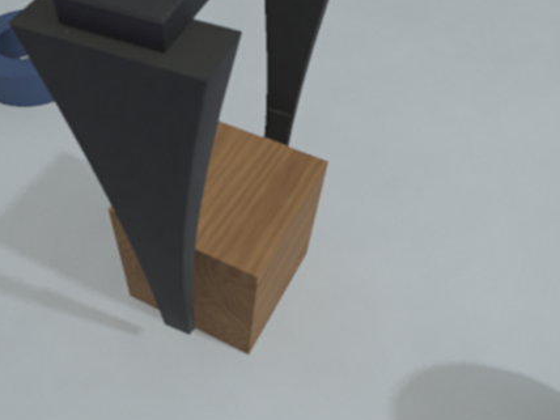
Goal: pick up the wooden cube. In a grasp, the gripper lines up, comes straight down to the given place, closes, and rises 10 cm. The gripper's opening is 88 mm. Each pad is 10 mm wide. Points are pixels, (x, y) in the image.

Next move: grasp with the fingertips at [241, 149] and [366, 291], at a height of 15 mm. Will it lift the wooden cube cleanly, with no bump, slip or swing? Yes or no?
No
